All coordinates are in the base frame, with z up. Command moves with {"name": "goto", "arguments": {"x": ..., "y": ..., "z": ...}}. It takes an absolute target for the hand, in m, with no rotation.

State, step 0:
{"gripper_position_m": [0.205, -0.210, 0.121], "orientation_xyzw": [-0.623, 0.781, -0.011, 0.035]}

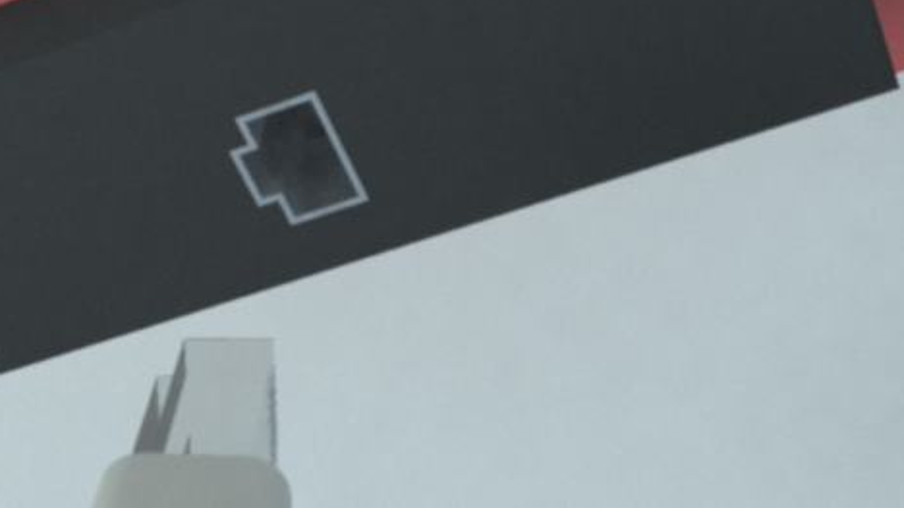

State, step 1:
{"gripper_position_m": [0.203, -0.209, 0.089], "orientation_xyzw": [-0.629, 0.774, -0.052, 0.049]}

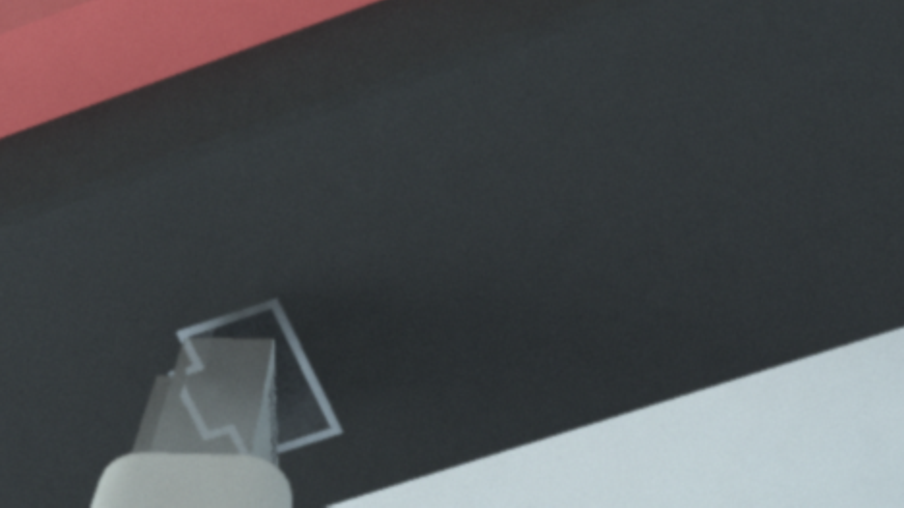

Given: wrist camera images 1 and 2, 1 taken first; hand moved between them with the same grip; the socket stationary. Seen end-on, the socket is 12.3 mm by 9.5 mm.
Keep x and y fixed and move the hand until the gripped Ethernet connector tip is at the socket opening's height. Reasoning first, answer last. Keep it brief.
Now at [0.203, -0.209, 0.089]
Move by [0.000, 0.000, -0.007]
x: 0.203 + 0.000 = 0.203
y: -0.209 + 0.000 = -0.209
z: 0.089 - 0.007 = 0.082
So: {"name": "goto", "arguments": {"x": 0.203, "y": -0.209, "z": 0.082}}

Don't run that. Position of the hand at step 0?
[0.205, -0.210, 0.121]

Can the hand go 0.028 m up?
{"name": "goto", "arguments": {"x": 0.203, "y": -0.209, "z": 0.117}}
